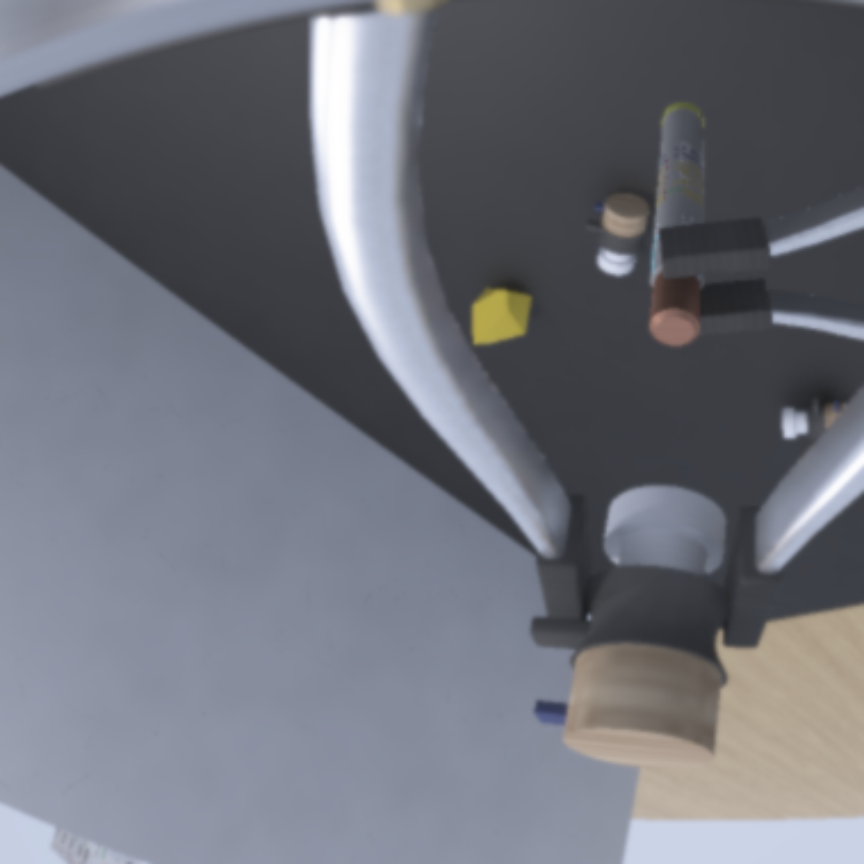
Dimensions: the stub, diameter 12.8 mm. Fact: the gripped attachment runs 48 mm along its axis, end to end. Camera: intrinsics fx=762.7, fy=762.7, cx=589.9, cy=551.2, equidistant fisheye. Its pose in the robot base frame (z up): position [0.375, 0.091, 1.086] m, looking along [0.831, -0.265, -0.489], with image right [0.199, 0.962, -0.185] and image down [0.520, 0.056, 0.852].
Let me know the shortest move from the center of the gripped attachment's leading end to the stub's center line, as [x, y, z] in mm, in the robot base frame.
[4.3, -1.3, 0.1]
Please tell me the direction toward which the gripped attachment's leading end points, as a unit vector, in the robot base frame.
[-0.04, -0.03, -1.00]
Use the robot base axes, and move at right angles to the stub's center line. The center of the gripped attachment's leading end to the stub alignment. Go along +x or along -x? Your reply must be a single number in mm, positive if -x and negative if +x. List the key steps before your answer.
Move right ≈ -0.6 mm, along [0.15, 0.99, -0.08]
Move to the far side ≈ 4.4 mm, along [0.99, -0.15, 0.00]
x: -0.6 × 0.15 + 4.4 × 0.99 = 4.3 mm
So: -4.3
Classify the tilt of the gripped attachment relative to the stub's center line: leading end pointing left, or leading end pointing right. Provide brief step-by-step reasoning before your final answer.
Leading end at [667, 517]
30 mm back along its center line: [650, 656]
If it were straight, that would be at [658, 654]
The difference has a component of 7.6 px left
At about 5.45 px/mm, that's 7.6 / 5.45 = 1.4 mm
Its back end leans asin(1.4 / 30) = 3° that way, so its leading end points right
So: Right
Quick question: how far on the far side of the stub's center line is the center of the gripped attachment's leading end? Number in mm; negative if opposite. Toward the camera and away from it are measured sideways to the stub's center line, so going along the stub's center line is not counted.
-4.4
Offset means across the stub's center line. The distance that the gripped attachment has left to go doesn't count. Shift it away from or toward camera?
Away
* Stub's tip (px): [674, 331]
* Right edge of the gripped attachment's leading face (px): [725, 523]
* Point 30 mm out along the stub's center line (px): [670, 420]
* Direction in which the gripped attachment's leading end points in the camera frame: [0.15, -0.87, 0.47]
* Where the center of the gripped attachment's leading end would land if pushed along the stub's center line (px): [677, 318]
